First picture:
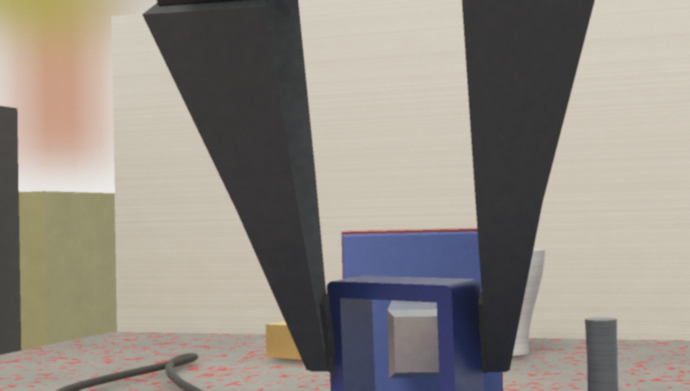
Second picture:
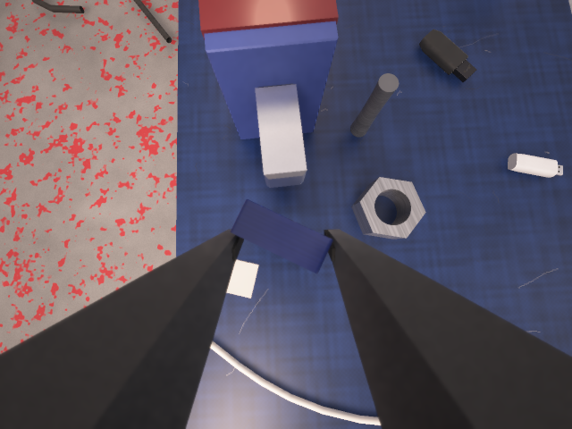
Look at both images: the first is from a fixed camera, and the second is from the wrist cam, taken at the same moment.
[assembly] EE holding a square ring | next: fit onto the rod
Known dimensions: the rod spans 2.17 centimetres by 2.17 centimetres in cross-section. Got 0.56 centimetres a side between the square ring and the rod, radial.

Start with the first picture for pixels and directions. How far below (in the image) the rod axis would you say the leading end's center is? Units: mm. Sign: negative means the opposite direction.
-1.3

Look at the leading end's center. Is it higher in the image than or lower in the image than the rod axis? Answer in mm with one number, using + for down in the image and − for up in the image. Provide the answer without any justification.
-1.3

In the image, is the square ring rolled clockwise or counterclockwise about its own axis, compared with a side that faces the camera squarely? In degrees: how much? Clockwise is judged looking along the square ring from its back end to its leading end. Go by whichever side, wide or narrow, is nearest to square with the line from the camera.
Clockwise, 18 deg

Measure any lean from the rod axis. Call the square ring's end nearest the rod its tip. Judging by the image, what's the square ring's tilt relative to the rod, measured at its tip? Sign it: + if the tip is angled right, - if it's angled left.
32°

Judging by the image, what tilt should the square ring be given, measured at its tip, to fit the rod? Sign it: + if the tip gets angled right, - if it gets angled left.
-32°

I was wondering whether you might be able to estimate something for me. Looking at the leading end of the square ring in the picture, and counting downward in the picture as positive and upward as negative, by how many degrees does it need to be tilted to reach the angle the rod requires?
+3°

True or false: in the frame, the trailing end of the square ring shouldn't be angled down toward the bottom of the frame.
True
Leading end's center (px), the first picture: [419, 349]
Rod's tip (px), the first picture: [422, 344]
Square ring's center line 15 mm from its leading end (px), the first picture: [391, 357]
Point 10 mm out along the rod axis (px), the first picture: [422, 348]
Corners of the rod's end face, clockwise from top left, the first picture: [393, 316], [449, 315], [451, 371], [395, 372]
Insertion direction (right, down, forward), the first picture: [0.08, 0.02, 1.00]
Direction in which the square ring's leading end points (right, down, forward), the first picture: [0.59, -0.04, 0.81]
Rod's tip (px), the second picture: [285, 182]
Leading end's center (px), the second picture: [288, 221]
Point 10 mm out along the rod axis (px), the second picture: [287, 200]
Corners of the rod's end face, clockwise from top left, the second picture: [268, 179], [303, 175], [300, 184], [270, 187]
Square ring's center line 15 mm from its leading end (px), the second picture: [276, 247]
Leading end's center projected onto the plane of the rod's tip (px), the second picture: [284, 181]
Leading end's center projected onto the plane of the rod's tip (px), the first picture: [419, 340]
